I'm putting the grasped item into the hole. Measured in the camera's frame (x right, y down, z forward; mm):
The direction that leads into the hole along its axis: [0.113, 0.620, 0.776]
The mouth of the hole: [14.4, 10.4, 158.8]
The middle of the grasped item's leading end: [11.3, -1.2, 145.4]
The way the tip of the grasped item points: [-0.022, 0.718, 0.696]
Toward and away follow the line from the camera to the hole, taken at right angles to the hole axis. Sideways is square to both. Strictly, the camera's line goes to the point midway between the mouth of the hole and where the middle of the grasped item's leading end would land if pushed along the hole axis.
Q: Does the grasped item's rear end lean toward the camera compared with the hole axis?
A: no

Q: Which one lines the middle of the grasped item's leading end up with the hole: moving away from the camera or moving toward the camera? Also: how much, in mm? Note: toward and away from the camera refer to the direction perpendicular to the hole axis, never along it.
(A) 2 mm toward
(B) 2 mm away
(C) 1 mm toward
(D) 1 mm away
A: C

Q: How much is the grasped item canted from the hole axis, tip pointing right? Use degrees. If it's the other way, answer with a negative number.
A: -8

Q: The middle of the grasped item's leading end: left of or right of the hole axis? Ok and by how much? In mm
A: 1 mm left
